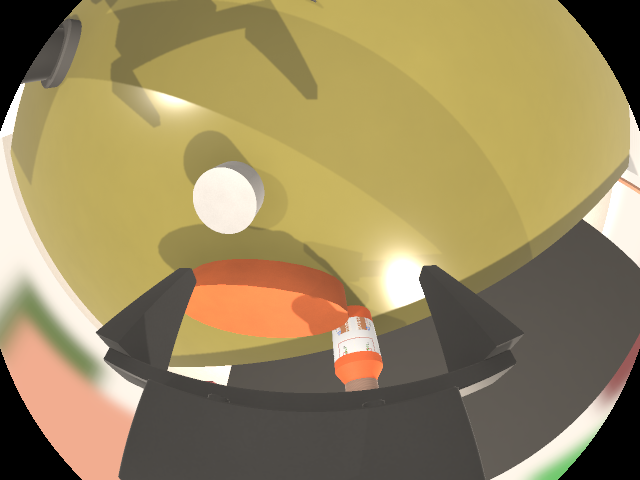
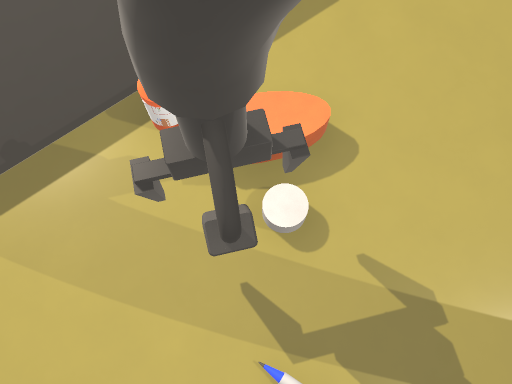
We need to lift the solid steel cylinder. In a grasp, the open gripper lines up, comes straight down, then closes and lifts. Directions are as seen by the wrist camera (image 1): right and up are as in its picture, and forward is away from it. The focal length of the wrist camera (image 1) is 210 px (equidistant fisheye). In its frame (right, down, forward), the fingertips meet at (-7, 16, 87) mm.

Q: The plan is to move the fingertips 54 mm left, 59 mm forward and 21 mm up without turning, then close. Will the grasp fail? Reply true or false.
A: true
